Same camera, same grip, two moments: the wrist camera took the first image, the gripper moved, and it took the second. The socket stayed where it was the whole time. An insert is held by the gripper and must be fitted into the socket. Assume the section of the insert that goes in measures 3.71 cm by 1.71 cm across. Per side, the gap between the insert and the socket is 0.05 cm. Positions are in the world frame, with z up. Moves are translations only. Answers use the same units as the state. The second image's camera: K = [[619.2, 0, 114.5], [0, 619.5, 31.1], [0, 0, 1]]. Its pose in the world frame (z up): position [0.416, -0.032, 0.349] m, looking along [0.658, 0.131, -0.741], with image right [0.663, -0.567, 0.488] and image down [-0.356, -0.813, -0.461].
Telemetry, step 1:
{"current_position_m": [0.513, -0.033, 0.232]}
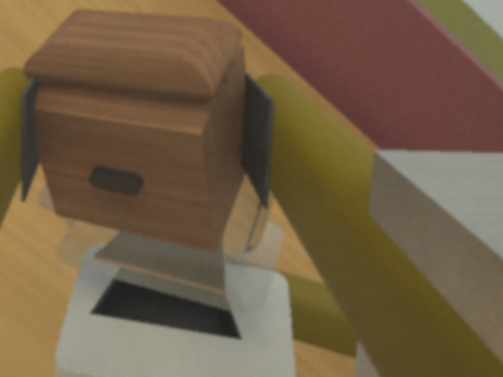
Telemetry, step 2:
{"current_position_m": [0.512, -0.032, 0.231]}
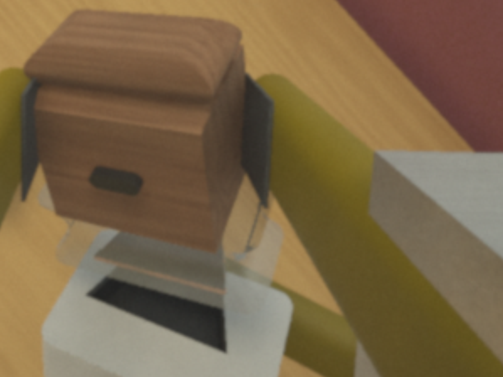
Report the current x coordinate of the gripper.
0.512 m
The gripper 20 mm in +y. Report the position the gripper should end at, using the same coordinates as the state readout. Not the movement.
[0.512, -0.012, 0.231]
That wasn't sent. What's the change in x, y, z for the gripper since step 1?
[-0.001, 0.001, -0.001]
